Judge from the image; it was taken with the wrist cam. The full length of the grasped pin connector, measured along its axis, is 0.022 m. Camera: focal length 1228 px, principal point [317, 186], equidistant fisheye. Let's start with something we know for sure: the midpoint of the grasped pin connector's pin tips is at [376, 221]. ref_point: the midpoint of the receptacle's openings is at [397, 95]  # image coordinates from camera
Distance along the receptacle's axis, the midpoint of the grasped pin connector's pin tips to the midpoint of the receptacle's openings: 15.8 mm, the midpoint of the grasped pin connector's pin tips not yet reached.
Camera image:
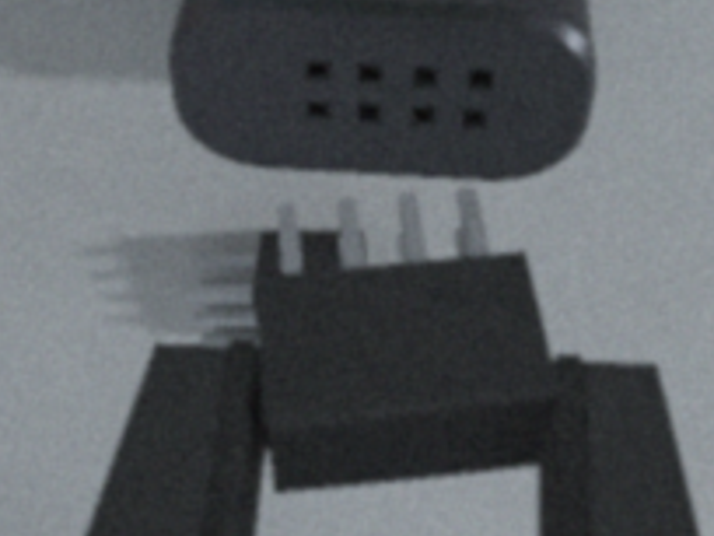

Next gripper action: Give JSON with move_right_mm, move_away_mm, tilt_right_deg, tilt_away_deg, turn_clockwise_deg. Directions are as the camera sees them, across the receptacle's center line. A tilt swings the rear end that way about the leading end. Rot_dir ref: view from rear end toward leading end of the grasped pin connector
{"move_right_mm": 1.1, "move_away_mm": 0.0, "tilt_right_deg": -10, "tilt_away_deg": 0, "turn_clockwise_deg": 2}
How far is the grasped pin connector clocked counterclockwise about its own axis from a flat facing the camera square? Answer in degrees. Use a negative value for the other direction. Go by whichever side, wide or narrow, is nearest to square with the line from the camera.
-6
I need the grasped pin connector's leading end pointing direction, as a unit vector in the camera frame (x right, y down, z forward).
[-0.09, -0.74, 0.67]
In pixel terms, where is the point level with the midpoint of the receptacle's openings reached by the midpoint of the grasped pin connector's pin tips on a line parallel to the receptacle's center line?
[385, 95]
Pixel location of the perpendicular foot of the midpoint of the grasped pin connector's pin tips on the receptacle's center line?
[390, 222]
